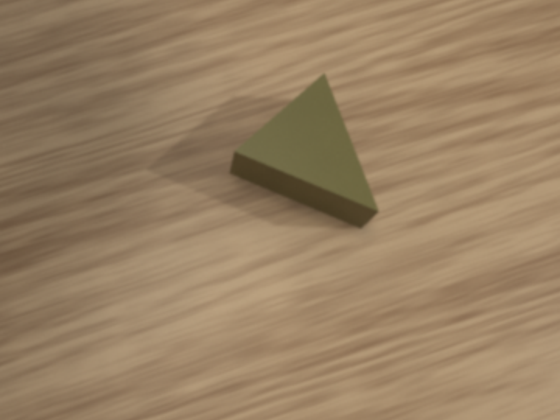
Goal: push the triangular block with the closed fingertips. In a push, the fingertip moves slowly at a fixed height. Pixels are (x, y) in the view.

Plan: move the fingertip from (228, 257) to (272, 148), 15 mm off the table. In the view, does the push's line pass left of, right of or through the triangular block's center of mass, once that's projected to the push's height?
Left of it

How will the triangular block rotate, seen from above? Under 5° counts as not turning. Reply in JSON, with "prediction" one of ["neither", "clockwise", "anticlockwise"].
{"prediction": "clockwise"}
